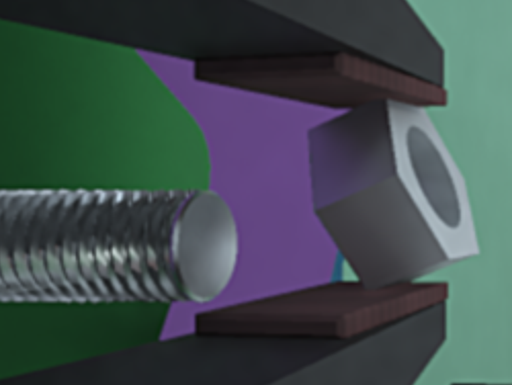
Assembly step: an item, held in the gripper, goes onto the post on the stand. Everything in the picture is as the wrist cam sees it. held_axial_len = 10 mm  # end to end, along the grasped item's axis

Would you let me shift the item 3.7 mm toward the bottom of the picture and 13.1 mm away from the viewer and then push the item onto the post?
No. That move goes the wrong way. Swing the item's rear end 22 deg toward the bottom of the picture, pivoting on its leading end. Shift the item 3.7 mm toward the bottom of the picture and 13.1 mm toward the viewer. Then guide it straight on.
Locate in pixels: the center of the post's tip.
[208, 245]
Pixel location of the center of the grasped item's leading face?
[356, 210]
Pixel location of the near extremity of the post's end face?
[175, 246]
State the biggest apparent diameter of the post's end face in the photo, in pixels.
111
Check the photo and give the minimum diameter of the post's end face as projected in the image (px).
62
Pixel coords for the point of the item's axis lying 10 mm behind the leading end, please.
[433, 177]
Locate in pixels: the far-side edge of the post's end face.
[238, 244]
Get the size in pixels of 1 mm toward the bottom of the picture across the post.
9.7
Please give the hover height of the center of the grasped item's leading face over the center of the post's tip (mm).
10.6
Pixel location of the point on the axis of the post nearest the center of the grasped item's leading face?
[304, 245]
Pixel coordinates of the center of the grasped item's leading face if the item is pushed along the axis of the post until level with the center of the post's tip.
[271, 211]
